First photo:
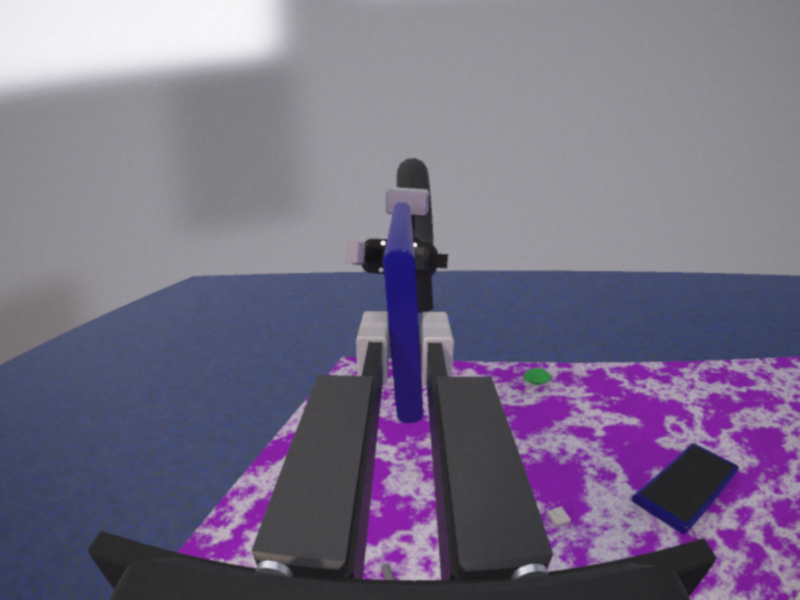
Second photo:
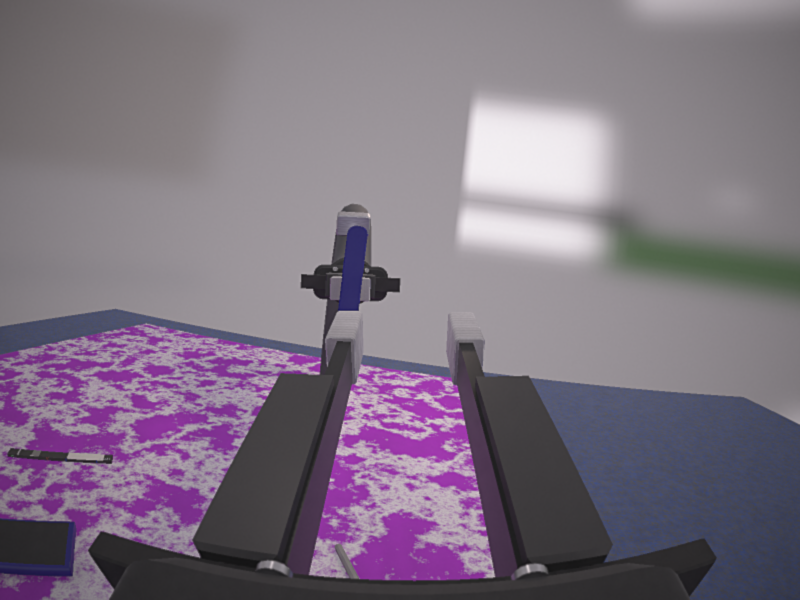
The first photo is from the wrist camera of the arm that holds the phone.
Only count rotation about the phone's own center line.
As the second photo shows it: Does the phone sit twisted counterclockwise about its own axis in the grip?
no
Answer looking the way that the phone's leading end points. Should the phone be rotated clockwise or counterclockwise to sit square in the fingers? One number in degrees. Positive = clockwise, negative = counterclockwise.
4
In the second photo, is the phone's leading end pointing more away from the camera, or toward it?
toward
